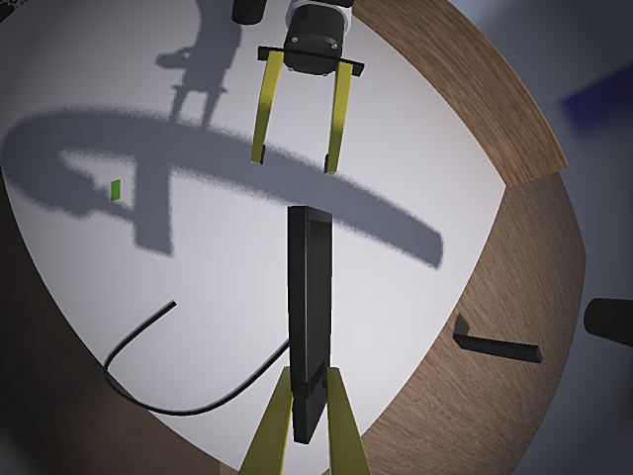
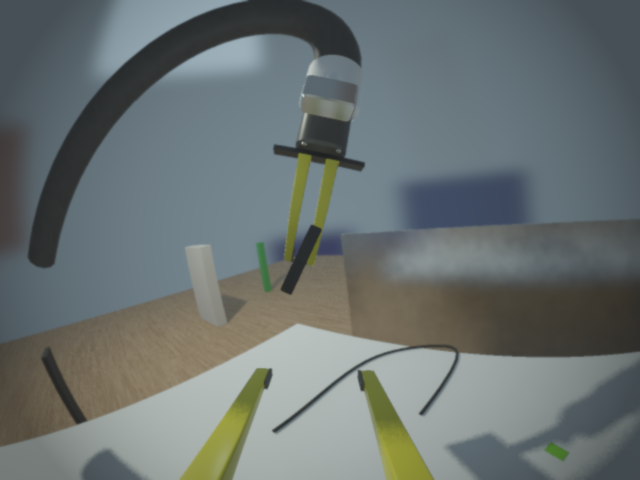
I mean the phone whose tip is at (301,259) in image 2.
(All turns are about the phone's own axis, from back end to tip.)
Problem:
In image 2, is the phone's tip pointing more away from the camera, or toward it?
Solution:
toward

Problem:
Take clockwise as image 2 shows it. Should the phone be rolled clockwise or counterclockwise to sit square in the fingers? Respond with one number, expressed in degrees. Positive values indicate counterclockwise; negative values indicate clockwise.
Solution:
15.0
